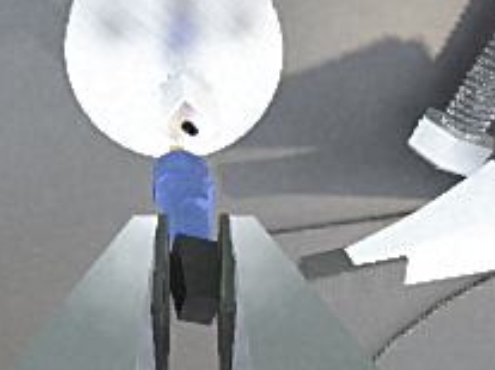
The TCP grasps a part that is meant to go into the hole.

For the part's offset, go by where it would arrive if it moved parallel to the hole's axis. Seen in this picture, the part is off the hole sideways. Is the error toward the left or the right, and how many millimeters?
Toward the left, 3.2 mm
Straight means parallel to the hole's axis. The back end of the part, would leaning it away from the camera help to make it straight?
Yes
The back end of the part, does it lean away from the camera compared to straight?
No
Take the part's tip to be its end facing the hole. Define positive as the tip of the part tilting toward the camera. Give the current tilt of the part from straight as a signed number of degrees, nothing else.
-7
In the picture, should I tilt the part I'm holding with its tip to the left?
No
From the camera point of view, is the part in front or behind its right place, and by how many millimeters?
Behind, 3.6 mm
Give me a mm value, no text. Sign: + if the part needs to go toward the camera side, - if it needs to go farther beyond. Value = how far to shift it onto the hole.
3.6
